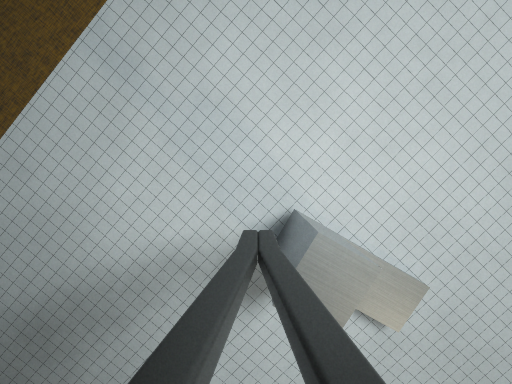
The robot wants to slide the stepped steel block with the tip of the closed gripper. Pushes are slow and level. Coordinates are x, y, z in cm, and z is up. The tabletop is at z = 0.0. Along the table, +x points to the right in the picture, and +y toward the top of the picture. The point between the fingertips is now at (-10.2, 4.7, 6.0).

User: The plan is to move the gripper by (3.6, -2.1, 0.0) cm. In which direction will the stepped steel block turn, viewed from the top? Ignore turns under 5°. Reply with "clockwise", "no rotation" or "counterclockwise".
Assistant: no rotation

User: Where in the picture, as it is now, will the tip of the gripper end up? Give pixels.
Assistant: (317, 271)

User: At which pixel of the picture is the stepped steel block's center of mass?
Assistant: (326, 266)

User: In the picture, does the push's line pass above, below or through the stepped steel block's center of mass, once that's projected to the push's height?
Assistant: Through it

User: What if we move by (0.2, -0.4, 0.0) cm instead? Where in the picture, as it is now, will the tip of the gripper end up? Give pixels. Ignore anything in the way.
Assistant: (261, 243)

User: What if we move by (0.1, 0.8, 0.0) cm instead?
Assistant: (259, 223)

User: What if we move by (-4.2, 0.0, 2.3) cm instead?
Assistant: (172, 252)

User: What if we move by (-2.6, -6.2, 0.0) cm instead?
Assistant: (217, 333)

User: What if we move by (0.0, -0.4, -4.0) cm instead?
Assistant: (258, 225)

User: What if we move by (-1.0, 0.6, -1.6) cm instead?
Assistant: (243, 220)

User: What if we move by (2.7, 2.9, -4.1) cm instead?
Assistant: (292, 184)
